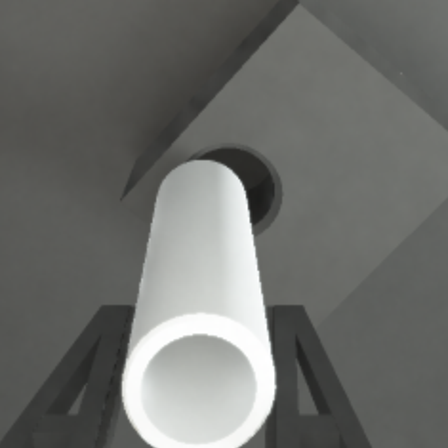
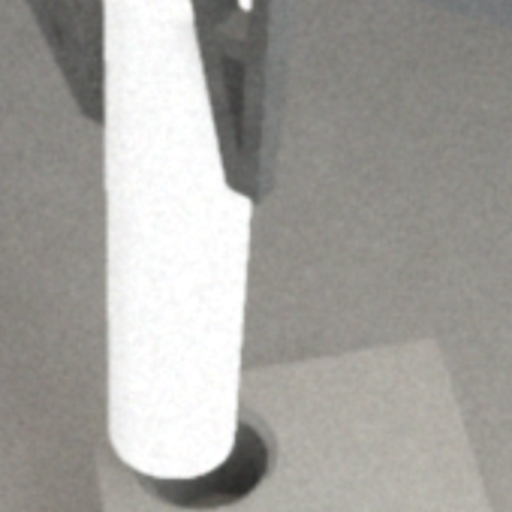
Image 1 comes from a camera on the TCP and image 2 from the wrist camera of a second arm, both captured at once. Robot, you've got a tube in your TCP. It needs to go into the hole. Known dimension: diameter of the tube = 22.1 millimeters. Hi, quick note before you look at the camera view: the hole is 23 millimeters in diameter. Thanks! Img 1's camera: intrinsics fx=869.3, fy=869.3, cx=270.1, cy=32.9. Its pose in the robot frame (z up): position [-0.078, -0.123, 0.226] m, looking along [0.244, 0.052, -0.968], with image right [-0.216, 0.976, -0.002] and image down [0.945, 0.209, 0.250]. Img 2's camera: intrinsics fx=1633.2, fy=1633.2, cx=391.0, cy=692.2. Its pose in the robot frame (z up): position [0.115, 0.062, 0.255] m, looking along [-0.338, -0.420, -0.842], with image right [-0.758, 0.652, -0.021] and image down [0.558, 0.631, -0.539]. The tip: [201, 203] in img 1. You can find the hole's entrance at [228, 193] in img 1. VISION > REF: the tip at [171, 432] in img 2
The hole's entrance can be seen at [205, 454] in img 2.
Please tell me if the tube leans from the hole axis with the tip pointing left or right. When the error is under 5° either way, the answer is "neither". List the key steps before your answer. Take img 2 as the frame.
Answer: Tip at [171, 432]
50 mm back along its center line: [178, 205]
If it were straight, that would be at [128, 218]
The difference has a component of 51.0 px right
At about 6.36 px/mm, that's 51.0 / 6.36 = 8.0 mm
Its rear end leans asin(8.0 / 50) = 9° that way, so its tip points left
So: Left
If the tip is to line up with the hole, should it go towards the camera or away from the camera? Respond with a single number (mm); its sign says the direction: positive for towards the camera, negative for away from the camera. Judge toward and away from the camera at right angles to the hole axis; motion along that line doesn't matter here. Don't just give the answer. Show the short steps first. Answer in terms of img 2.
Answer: Img 2: tip at [171, 432], hole at [205, 454]
Img 1: tip at [201, 203], hole at [228, 193]
Let g be the gap along the axis, d the offset away from img 2's camera, and s the offset to the right in img 2
s ≈ -5.3 mm
In img 2 it looks 4.8 mm out along the axis: 0.66 g + 0.75 d + 0.01 s = 4.8
In img 1 it looks 3.1 mm out along the axis: 0.42 g - 0.51 d - 0.75 s = 3.1
Solving: g = 2.8 mm, d = 4.0 mm
So: 4.0
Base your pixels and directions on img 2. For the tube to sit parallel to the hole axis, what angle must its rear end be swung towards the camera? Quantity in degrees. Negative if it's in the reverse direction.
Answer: 2
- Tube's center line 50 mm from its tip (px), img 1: [200, 282]
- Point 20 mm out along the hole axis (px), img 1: [224, 231]
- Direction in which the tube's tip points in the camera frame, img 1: [-0.07, -0.10, 0.99]
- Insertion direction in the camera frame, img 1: [0.00, -0.25, 0.97]
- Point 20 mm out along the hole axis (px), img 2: [191, 377]
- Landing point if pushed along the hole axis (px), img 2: [173, 442]
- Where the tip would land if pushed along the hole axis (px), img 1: [202, 198]
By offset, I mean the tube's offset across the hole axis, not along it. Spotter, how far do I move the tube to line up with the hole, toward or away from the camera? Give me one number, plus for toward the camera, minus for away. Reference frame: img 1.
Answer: +2.3 mm
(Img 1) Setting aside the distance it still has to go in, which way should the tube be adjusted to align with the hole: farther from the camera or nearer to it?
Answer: Nearer
